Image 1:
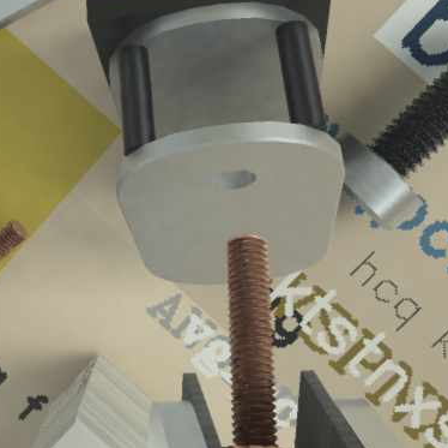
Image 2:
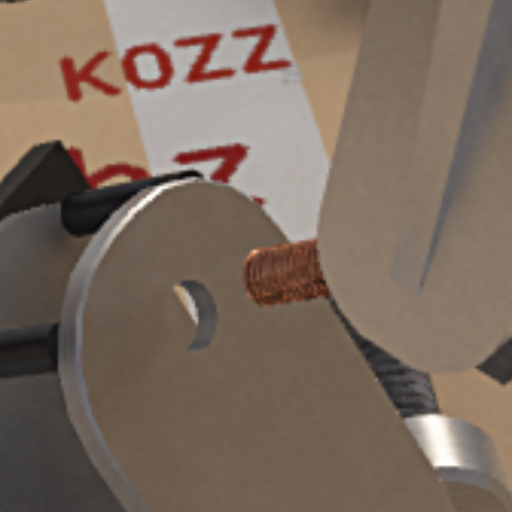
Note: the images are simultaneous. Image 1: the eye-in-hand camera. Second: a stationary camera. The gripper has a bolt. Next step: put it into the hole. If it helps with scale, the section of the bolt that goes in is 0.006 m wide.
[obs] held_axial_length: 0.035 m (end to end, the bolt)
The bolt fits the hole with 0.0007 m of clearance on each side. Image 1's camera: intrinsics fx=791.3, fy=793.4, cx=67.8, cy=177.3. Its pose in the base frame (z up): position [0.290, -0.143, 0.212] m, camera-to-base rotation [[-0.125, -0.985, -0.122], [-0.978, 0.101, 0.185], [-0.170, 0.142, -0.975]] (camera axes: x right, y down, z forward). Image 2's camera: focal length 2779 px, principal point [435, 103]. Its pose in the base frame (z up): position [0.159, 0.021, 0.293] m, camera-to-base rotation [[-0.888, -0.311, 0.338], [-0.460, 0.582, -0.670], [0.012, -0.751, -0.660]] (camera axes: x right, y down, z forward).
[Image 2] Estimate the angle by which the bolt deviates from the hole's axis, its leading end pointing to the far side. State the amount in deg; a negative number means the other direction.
6
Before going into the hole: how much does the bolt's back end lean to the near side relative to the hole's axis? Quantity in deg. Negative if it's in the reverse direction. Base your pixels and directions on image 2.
6
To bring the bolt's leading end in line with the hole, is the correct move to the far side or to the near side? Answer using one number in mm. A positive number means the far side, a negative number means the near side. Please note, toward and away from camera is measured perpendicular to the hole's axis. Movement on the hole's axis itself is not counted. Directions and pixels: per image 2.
0.6
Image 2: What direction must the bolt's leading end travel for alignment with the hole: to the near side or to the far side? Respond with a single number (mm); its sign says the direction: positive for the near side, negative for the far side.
-0.6
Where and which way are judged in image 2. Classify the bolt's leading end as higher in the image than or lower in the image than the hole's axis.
Higher
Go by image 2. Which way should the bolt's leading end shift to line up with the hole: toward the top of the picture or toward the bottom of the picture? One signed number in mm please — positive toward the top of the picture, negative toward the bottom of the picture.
-2.7
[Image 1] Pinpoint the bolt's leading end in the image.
[246, 241]
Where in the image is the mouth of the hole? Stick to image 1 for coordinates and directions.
[231, 180]
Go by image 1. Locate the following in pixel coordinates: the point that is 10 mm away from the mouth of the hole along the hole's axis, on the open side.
[239, 240]
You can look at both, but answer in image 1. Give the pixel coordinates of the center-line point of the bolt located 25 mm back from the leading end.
[254, 417]
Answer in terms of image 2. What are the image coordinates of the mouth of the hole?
[191, 315]
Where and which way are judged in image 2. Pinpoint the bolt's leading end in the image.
[263, 277]
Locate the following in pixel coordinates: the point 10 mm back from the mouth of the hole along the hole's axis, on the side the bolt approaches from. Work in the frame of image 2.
[262, 305]
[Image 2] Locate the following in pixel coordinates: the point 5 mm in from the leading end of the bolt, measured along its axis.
[295, 271]
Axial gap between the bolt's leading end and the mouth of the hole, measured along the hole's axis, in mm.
11.2 mm
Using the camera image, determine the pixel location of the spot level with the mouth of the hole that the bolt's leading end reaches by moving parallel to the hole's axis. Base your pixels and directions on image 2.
[184, 289]
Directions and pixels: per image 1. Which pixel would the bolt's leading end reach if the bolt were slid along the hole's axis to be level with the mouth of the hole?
[237, 172]
